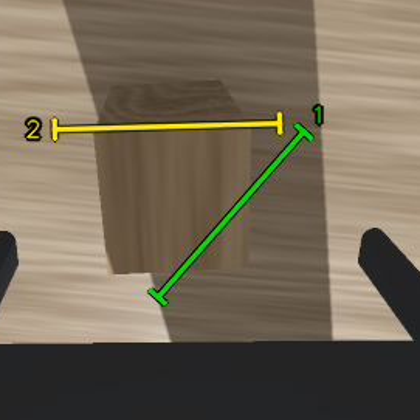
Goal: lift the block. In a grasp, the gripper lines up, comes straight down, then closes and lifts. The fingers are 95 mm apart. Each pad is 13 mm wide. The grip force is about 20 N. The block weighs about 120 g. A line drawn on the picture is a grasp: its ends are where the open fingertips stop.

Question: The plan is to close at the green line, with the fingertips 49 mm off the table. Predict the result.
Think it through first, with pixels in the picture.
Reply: Open fingertips: [158, 297] and [303, 131]
Way in: clear.
The fingers overlap it by 22 mm from their tips.
They meet a corner or a slope.
That's too steep for friction to hold.
Answer: It slips out as the fingers close.
